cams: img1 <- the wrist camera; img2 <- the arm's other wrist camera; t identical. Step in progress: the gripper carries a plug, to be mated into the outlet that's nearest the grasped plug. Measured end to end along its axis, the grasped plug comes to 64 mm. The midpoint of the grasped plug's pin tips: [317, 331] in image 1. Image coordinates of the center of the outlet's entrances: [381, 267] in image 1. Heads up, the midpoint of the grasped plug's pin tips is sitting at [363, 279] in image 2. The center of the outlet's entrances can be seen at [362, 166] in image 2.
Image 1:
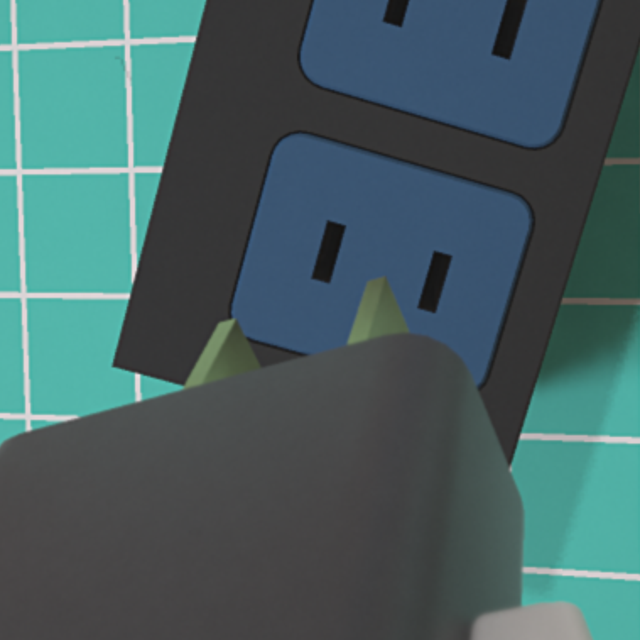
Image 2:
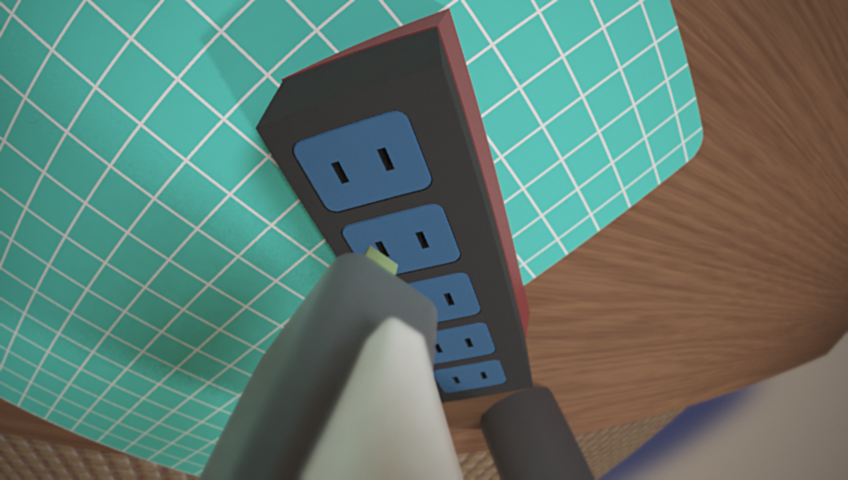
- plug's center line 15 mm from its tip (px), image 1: [272, 448]
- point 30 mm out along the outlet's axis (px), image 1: [368, 321]
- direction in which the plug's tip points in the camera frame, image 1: [0.07, -0.44, 0.90]
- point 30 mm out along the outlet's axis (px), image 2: [349, 251]
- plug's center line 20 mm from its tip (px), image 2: [338, 346]
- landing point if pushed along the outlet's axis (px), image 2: [376, 162]
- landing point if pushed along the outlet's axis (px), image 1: [351, 258]
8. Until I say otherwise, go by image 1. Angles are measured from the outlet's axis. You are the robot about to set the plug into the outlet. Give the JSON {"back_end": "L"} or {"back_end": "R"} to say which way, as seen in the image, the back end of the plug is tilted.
{"back_end": "L"}
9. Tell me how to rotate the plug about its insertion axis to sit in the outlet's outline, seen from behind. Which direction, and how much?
Clockwise, 35 degrees
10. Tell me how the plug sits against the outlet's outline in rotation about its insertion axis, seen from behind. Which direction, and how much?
Counterclockwise, 35 degrees
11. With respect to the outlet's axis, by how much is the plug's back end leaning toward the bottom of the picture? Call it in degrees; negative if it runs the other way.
18
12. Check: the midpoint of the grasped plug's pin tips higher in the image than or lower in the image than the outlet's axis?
higher
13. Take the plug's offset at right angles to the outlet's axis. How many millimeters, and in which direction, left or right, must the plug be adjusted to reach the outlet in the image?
4 mm, right
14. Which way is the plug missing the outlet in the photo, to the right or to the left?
It's missing it to the left.
